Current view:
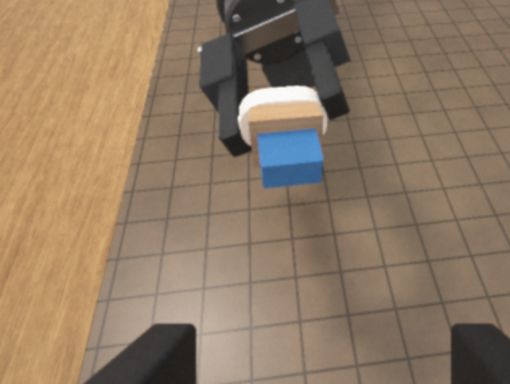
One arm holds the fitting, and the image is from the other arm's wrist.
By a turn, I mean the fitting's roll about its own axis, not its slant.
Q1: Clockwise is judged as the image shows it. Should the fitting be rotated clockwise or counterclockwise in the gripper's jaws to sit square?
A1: Counterclockwise
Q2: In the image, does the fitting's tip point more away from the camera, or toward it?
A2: Toward
